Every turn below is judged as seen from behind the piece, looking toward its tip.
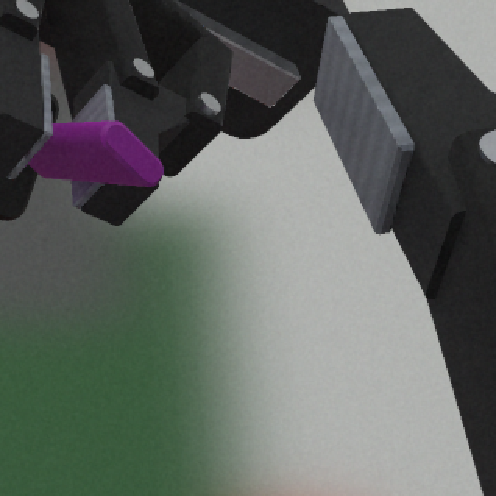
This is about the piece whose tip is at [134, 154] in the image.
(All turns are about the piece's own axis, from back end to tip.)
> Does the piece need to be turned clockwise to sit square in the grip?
yes
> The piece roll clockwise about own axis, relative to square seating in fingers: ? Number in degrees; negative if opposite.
-19
